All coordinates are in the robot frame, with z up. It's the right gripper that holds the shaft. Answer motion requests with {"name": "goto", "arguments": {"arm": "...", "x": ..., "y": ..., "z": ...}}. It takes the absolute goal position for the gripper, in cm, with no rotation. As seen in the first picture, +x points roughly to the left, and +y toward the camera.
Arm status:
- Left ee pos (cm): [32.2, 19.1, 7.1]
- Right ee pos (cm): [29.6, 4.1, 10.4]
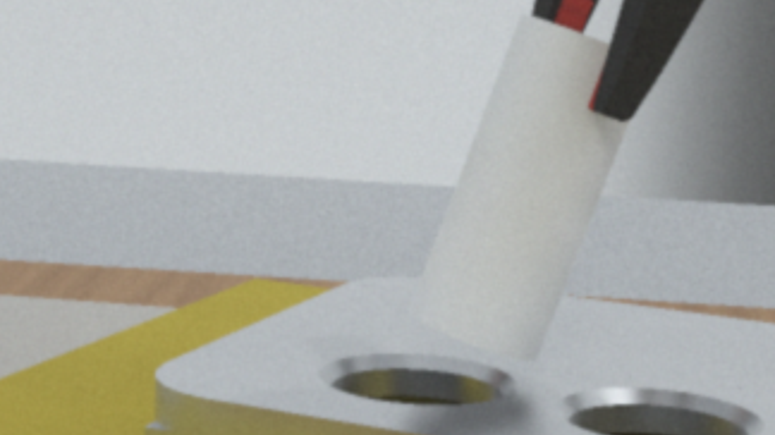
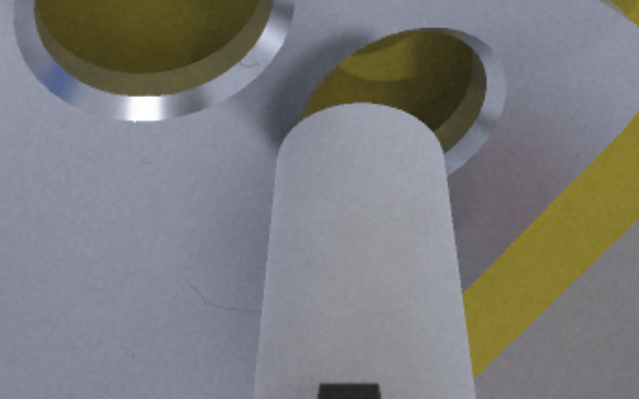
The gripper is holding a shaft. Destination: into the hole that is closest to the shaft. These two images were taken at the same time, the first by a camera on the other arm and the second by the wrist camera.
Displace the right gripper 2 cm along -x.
{"name": "goto", "arguments": {"arm": "right", "x": 27.6, "y": 4.1, "z": 10.4}}
